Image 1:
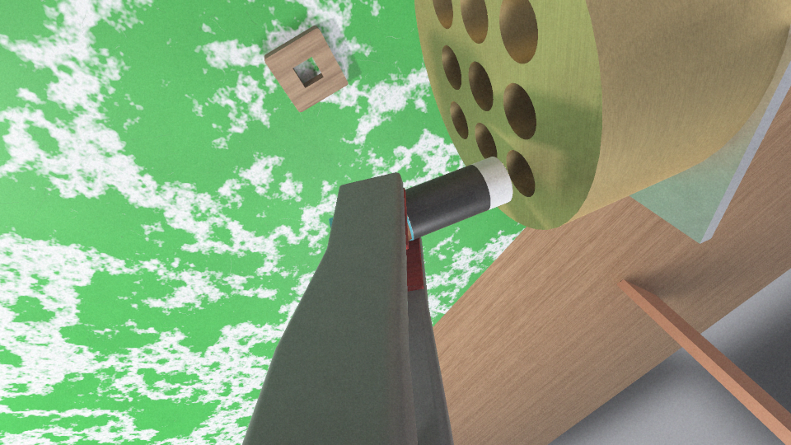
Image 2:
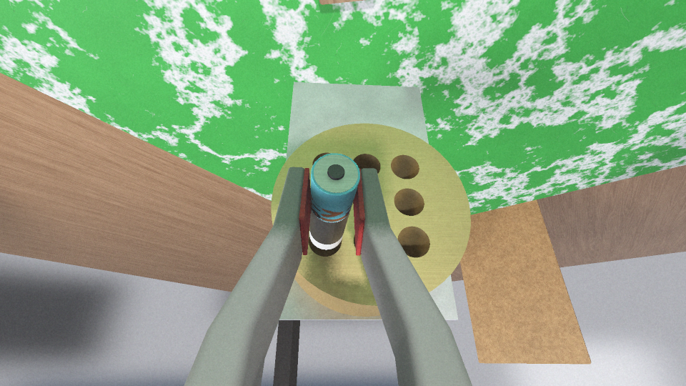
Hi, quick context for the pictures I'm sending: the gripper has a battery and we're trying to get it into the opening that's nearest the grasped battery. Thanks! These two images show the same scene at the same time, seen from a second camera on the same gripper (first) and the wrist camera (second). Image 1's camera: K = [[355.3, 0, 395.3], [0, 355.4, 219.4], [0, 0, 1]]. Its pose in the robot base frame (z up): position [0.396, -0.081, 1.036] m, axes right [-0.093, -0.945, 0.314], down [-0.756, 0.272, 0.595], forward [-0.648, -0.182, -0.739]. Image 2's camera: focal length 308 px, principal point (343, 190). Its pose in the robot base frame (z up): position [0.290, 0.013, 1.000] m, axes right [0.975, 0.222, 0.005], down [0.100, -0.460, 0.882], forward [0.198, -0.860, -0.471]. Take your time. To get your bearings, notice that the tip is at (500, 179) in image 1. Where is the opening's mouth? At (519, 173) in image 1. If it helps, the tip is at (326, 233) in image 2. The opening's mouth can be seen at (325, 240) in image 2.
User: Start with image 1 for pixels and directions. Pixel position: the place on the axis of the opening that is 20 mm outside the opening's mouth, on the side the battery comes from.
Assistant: (472, 194)

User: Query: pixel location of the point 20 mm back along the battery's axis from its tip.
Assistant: (451, 198)

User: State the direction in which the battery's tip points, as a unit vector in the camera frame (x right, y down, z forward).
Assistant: [0.93, -0.36, 0.10]

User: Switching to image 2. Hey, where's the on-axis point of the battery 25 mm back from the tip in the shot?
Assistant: (329, 216)

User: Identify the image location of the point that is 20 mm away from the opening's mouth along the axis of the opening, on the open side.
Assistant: (325, 227)

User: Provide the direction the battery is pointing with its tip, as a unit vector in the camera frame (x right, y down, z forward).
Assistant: [-0.10, 0.47, 0.88]

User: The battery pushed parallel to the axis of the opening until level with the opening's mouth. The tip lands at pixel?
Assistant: (326, 238)

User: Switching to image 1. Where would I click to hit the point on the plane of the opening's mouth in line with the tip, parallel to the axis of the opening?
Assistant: (518, 171)

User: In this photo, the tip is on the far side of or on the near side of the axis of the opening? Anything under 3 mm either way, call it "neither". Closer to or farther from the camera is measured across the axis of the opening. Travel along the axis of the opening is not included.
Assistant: neither

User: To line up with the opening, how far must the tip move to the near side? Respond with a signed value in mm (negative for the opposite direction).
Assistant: 1

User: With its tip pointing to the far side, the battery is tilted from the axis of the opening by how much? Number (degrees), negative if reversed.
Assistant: 2

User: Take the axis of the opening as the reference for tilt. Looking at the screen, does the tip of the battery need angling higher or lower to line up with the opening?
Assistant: Higher

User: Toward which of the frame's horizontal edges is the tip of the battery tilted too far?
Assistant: Toward the bottom edge
